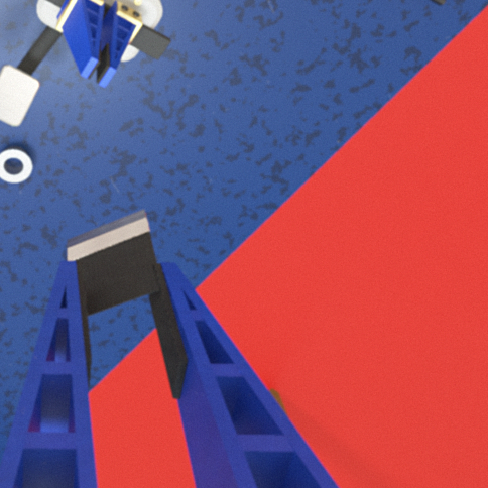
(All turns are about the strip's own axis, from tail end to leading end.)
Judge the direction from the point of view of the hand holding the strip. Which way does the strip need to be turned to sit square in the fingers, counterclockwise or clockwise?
clockwise

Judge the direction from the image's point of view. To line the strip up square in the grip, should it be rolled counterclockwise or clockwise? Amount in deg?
29° clockwise

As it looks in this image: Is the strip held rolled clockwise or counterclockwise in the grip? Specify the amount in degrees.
29° counterclockwise

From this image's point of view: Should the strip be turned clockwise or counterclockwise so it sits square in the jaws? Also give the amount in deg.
29° clockwise
